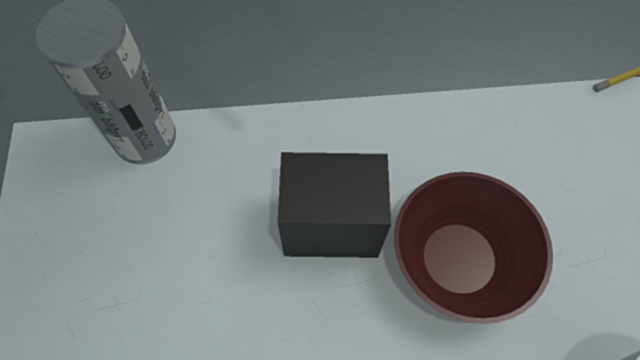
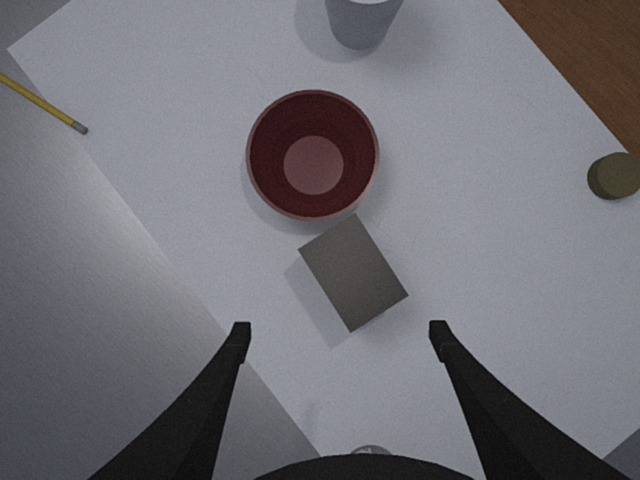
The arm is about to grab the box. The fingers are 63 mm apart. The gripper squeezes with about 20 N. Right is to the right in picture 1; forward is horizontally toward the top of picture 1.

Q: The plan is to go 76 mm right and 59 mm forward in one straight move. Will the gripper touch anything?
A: No
